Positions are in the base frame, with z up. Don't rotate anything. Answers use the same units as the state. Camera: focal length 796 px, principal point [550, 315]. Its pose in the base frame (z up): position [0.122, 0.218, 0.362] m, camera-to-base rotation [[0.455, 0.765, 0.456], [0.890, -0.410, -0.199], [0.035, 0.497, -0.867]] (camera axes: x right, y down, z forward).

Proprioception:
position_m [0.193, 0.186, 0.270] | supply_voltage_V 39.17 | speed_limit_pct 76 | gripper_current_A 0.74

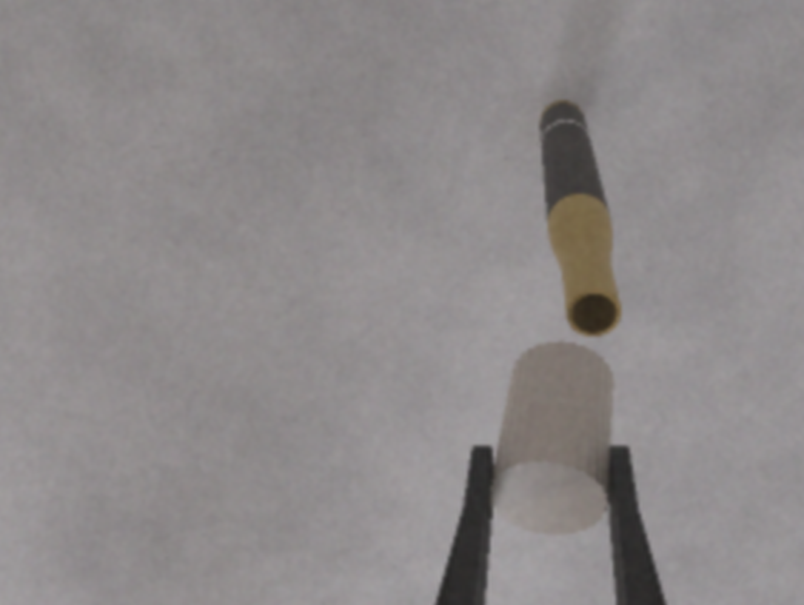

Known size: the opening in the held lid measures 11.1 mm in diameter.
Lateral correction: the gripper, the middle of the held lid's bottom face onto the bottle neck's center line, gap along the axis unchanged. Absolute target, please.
[0.192, 0.193, 0.270]
